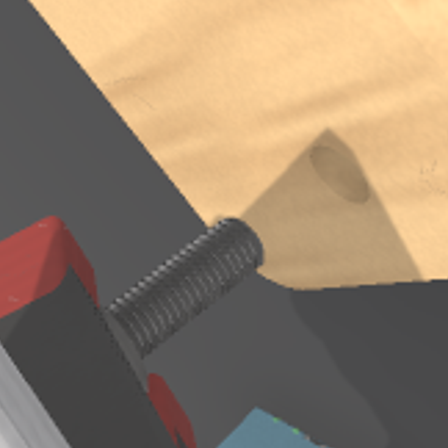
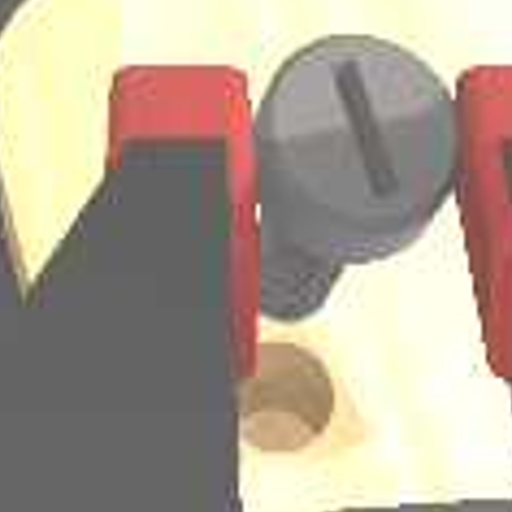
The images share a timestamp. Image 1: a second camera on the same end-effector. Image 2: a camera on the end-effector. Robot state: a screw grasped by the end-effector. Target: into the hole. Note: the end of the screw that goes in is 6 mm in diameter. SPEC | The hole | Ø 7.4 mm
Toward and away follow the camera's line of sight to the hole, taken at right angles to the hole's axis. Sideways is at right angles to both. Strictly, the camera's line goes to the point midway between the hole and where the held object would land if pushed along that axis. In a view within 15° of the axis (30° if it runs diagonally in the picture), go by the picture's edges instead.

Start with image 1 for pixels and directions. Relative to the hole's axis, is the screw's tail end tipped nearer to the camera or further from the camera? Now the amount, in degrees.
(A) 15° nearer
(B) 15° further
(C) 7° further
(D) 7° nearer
D
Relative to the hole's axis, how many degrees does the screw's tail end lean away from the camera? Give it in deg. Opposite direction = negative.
-7
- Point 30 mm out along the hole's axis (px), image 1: [134, 376]
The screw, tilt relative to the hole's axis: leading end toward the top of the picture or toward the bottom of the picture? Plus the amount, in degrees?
6° down
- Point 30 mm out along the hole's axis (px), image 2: [293, 203]
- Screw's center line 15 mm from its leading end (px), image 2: [331, 188]
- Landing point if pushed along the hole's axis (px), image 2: [278, 345]
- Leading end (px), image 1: [243, 240]
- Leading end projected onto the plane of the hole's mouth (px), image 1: [316, 170]
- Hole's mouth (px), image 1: [339, 174]
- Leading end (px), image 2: [283, 277]
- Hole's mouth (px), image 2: [277, 396]
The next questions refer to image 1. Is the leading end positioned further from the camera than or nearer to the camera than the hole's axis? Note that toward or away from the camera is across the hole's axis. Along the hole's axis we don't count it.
Further
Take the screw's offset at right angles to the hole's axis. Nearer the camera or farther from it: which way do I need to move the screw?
Nearer the camera.
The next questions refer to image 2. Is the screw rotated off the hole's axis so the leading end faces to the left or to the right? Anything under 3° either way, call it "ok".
Left
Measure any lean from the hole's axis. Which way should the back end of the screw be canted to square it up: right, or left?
It should be canted left.
